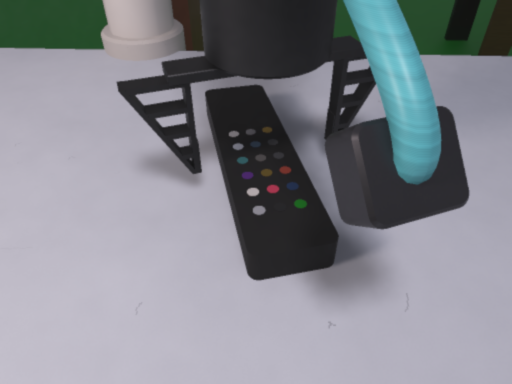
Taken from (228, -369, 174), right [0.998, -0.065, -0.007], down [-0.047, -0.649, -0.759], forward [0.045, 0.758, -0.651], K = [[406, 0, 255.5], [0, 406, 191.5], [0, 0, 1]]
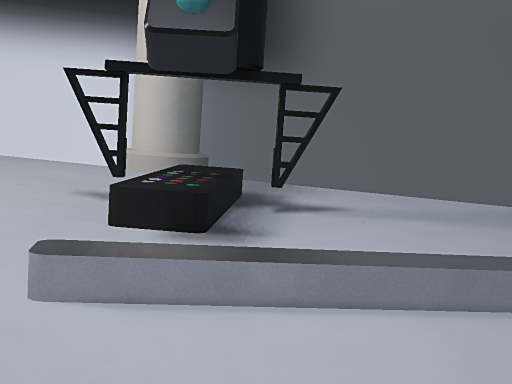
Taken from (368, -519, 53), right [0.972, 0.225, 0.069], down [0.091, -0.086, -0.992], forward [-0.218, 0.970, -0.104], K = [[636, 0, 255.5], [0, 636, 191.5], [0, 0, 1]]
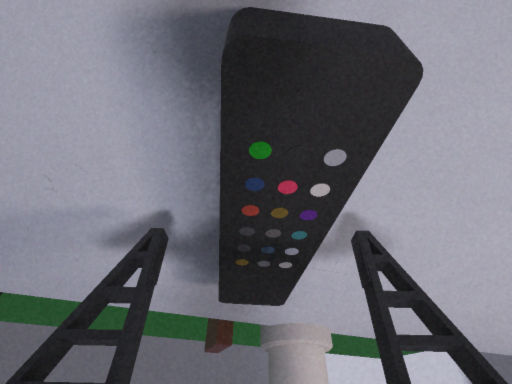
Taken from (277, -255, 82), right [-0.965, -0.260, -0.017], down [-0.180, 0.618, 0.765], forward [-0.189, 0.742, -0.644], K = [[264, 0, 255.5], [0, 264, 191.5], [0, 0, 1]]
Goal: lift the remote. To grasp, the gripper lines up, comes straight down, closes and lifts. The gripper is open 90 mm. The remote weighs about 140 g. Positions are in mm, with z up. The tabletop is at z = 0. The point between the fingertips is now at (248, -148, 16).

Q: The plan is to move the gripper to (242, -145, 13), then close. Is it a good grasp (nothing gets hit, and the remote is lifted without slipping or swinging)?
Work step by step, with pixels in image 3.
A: Open fingertips: (179, 232) and (358, 234)
Their height above the table: 13 mm
Way in: clear.
The fingers overlap it by 7 mm from their tips.
Width at the pads: 49 mm
Once gripped, the pads press on it about 5° from head-on.
Weight: about 140 g
Center of mass: (269, 228), 1 mm horizontally from the middle of where it's gripped
The pads can hold that.
Answer: Yes.

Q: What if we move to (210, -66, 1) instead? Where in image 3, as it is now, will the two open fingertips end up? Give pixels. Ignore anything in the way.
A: (220, 277) and (336, 278)

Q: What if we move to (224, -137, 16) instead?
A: (213, 251) and (383, 253)

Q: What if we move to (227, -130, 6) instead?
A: (208, 238) and (365, 240)

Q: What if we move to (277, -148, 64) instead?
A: (49, 338) and (308, 343)

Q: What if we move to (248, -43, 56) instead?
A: (151, 360) and (283, 362)

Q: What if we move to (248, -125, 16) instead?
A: (166, 254) and (330, 256)

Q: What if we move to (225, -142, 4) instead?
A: (214, 226) and (380, 228)
